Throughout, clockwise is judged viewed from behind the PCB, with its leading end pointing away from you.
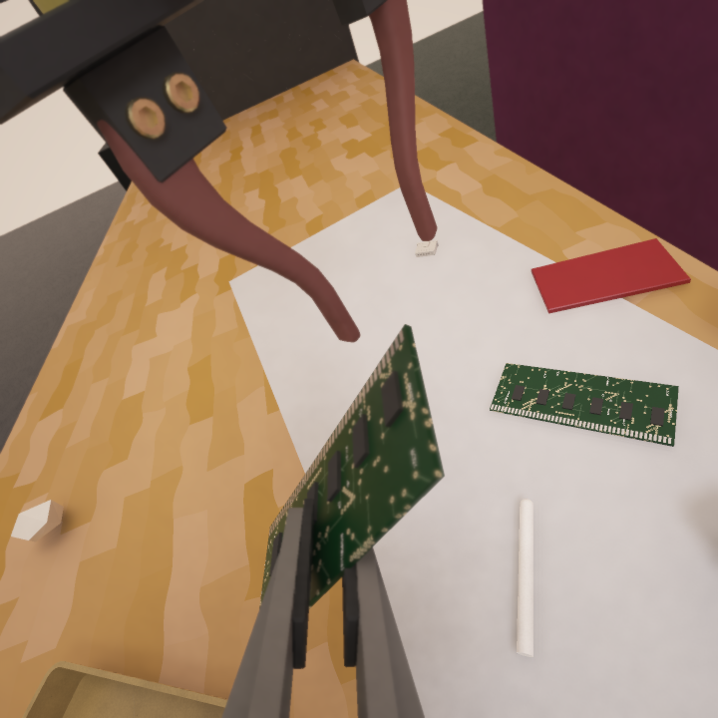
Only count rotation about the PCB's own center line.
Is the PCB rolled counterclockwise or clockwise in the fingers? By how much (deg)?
Clockwise, 22°
